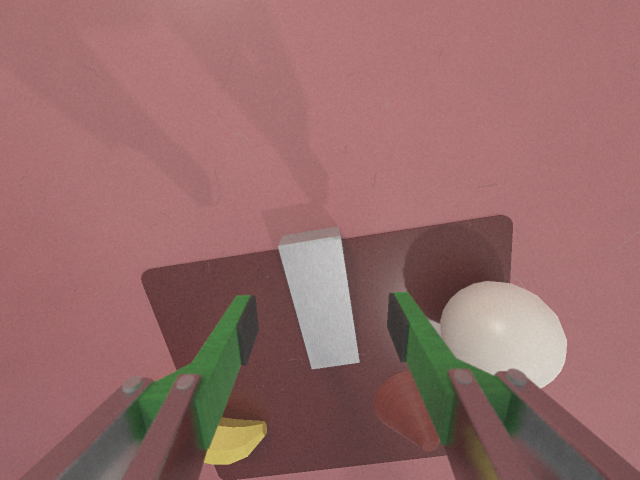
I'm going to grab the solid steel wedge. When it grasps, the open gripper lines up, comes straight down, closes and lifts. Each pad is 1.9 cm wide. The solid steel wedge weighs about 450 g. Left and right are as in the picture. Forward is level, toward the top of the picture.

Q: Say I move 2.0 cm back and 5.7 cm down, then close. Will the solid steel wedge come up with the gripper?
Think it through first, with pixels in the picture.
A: Open fingertips: [276, 292] and [365, 290]
Their height above the table: 0.9 cm
Way in: clear.
The fingers overlap it by 0.8 cm from their tips.
Width at the pads: 4.1 cm
Once gripped, the pads press on it about 10° from head-on.
Weight: about 450 g
Center of mass: [320, 290], 0.1 cm horizontally from the middle of where it's gripped
The pads can hold that.
Answer: Yes.
